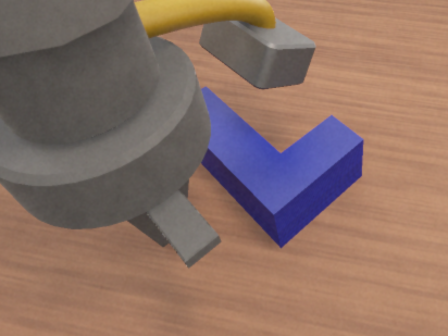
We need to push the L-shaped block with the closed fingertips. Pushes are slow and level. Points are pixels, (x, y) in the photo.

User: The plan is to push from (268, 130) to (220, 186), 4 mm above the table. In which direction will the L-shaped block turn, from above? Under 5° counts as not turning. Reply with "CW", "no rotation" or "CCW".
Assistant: CCW
